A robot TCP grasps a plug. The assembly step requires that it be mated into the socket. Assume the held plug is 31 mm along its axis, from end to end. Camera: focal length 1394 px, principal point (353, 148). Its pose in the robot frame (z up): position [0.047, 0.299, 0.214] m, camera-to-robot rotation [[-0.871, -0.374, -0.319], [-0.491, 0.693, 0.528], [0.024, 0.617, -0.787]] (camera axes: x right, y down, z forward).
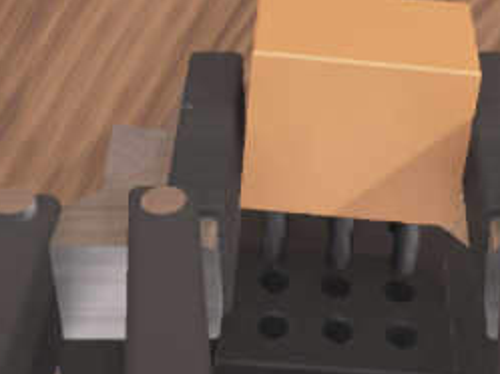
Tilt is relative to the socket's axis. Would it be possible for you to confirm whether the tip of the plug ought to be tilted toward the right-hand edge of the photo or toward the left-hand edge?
It ought to be tilted toward the left-hand edge.

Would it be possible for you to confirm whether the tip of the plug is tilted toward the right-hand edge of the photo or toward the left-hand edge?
It is tilted toward the right-hand edge.

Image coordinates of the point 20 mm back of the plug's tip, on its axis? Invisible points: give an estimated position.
(356, 105)

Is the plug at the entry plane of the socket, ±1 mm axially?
No

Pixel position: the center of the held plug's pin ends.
(338, 241)

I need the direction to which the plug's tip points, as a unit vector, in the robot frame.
[-0.39, 0.92, 0.09]

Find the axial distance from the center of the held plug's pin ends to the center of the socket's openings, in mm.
7.2 mm

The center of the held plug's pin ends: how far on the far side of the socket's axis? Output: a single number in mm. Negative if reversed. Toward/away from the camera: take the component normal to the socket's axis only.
+3.9

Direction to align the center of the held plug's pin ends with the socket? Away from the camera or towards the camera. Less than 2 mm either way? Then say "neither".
Towards

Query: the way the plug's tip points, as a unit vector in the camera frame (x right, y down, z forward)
[-0.11, 0.84, 0.54]

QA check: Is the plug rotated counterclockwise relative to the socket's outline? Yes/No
No

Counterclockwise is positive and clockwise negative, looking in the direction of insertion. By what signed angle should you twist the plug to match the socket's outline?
+2°

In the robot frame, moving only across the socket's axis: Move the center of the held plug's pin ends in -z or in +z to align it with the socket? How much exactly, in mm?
+z, 4.0 mm

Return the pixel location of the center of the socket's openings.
(337, 306)

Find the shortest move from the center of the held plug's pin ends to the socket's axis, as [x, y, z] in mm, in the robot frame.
[-0.7, -0.3, 4.0]

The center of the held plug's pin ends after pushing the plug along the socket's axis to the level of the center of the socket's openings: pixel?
(331, 283)

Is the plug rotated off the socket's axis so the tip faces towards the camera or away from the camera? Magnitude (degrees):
Towards, 5°
